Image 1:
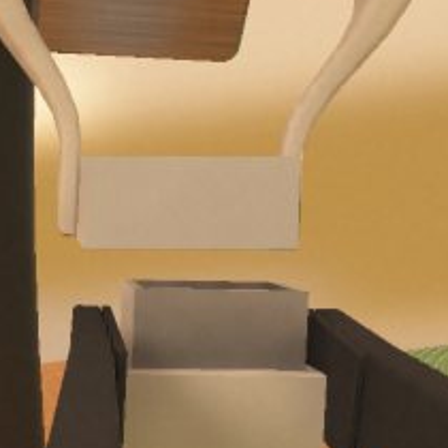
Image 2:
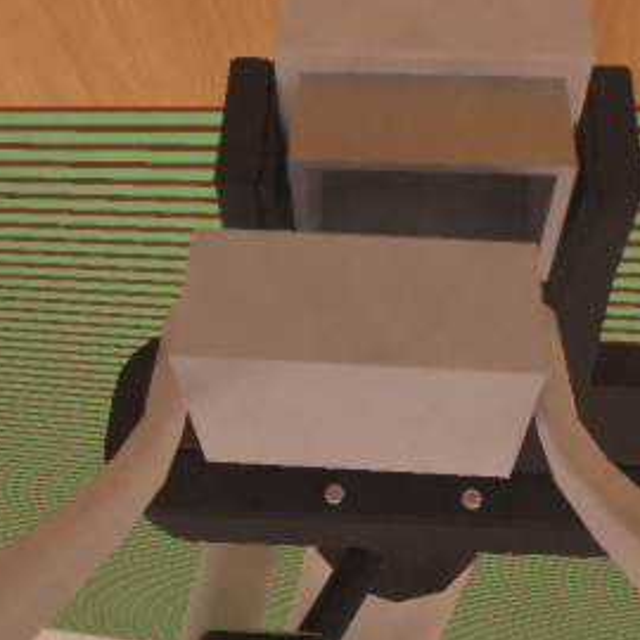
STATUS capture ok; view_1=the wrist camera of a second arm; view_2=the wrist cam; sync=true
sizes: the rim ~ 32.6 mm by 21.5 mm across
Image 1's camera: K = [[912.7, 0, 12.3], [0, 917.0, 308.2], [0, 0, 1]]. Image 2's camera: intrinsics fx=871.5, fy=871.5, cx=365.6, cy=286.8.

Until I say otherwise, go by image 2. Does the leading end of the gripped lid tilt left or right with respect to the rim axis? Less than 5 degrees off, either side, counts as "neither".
neither
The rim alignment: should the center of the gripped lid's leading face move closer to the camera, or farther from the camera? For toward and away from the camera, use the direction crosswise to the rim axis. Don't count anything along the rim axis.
Closer
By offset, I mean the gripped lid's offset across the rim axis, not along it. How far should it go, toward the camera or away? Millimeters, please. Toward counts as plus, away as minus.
+5.1 mm
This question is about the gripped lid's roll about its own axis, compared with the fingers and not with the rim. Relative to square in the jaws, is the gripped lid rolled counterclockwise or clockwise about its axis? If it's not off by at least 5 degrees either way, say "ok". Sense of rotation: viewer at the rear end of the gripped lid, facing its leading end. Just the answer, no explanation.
ok
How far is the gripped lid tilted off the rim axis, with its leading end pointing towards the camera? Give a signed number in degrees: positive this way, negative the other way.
+1
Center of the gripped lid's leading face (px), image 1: (178, 245)
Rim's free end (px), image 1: (209, 284)
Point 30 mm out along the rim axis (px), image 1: (215, 130)
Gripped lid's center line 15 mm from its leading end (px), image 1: (180, 165)
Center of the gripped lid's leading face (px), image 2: (364, 300)
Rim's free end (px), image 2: (427, 225)
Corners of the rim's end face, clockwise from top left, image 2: (287, 160), (577, 167), (547, 280), (300, 273)
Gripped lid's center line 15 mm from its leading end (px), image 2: (357, 411)
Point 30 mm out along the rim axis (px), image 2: (427, 450)
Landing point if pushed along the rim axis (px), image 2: (367, 249)
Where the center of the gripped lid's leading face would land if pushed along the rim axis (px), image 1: (176, 286)
